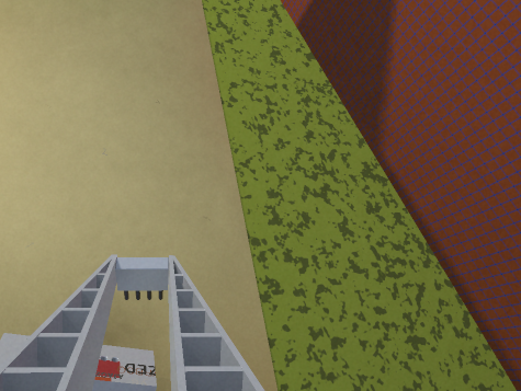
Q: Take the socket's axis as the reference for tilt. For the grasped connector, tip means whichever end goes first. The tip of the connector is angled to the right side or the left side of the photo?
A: It is angled to the right side.

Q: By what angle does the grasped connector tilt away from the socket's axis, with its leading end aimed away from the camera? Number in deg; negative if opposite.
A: +33

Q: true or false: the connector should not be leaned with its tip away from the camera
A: true

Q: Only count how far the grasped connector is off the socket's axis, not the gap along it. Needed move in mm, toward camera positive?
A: 2.0 mm

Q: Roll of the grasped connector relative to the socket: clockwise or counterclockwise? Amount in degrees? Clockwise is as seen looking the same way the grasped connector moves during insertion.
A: 2° clockwise

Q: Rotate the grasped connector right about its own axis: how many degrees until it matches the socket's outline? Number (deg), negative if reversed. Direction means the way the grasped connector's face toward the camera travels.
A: +2

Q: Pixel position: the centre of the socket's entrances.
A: (98, 357)

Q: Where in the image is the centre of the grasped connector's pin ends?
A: (143, 298)

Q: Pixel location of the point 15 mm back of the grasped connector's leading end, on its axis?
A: (142, 278)

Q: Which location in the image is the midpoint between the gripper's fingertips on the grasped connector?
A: (143, 267)

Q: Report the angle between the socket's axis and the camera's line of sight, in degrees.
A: 56

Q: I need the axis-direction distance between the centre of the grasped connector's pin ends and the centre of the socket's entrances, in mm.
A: 31.3

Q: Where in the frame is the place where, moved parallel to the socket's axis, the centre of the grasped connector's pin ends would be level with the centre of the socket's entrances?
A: (129, 360)
